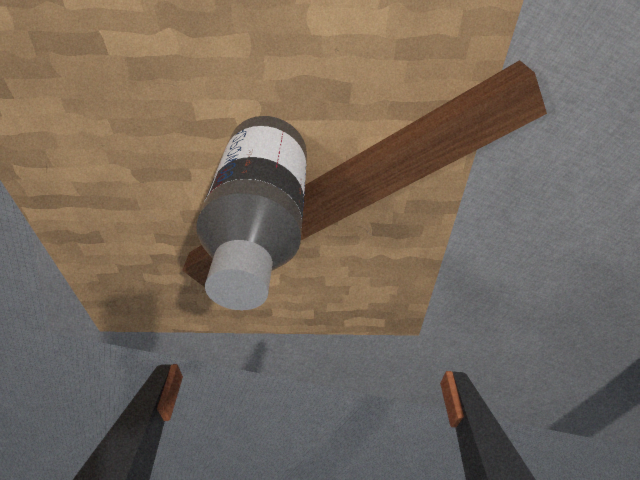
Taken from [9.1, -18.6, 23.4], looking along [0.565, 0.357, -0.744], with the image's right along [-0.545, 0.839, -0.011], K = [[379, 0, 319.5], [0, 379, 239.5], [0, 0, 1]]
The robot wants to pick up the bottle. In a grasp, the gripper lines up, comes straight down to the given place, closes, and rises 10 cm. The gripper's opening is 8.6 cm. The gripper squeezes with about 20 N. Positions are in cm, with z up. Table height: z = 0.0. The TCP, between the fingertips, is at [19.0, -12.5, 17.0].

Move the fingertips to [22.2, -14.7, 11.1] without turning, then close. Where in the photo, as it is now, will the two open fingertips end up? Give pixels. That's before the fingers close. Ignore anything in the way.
[149, 269] and [331, 274]

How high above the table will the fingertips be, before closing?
11.1 cm

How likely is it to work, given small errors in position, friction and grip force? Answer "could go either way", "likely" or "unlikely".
likely
